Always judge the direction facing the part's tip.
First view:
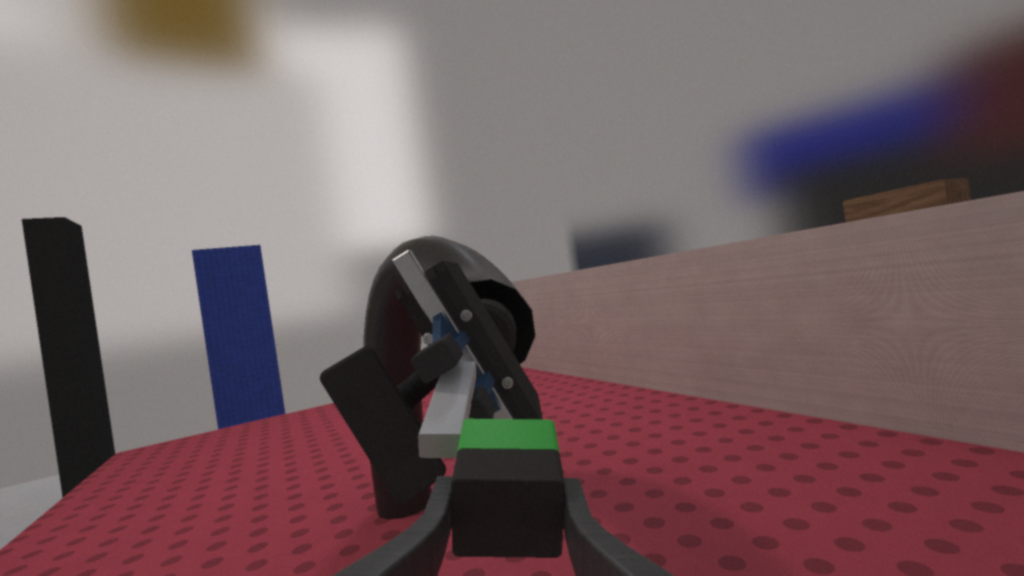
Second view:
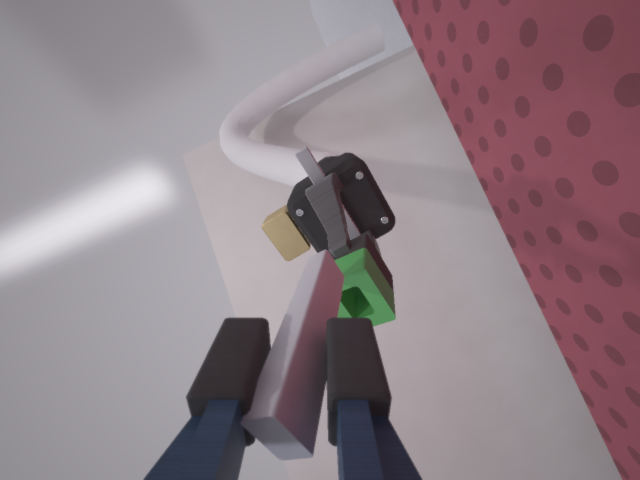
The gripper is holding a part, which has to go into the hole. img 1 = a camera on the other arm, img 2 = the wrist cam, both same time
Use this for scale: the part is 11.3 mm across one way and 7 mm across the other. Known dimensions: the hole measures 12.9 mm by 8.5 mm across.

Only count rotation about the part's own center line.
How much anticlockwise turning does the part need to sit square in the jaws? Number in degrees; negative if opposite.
32
